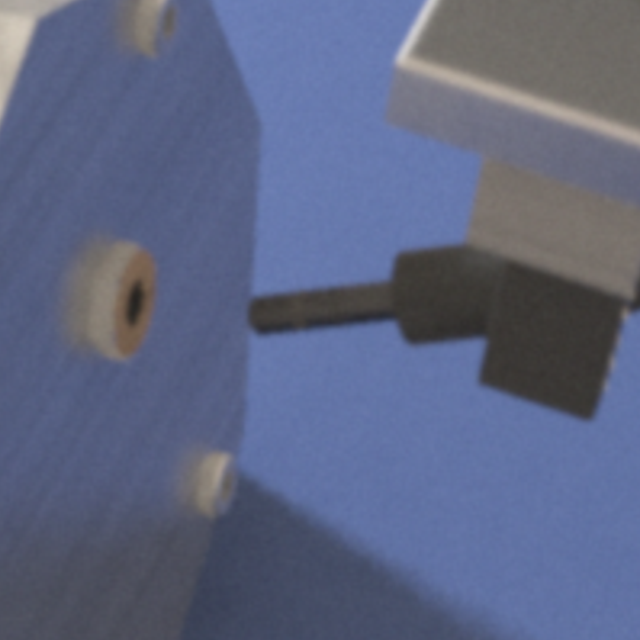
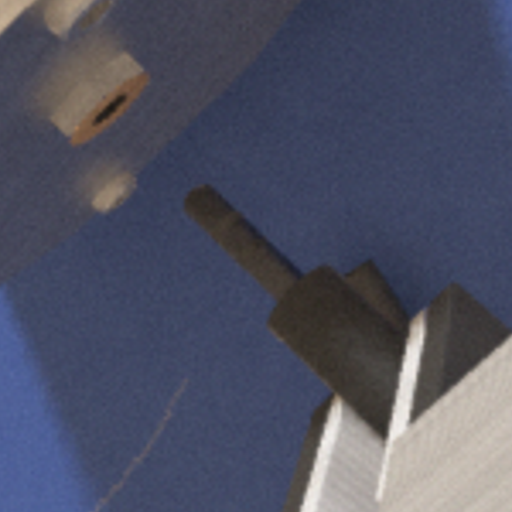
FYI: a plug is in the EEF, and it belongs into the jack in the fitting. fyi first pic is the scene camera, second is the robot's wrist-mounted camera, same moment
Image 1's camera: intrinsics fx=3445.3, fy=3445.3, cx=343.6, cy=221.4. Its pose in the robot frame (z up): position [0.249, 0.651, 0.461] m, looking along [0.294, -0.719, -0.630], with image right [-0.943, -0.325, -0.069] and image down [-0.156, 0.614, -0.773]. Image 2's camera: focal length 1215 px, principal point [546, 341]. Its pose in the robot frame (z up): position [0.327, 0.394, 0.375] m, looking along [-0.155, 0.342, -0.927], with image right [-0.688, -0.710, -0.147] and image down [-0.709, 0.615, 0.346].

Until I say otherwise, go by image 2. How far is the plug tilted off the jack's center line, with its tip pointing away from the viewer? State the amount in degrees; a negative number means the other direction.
16
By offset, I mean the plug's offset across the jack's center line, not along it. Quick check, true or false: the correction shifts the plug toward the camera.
False
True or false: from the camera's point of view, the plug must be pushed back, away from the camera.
True
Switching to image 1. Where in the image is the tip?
[252, 316]
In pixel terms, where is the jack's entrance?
[134, 303]
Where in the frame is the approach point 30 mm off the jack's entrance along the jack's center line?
[466, 361]
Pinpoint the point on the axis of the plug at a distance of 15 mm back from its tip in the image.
[418, 297]
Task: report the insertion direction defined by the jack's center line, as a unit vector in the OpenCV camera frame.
[-0.94, -0.16, 0.29]
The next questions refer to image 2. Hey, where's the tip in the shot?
[194, 195]
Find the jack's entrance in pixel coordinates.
[109, 109]
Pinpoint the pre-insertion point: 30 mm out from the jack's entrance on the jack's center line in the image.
[342, 339]
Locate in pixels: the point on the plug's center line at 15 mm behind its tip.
[307, 304]
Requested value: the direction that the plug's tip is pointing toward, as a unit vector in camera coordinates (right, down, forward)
[-0.73, -0.68, 0.12]
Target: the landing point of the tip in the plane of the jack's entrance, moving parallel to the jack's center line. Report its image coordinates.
[107, 109]
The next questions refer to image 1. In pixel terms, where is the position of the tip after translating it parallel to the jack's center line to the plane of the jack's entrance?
[134, 296]
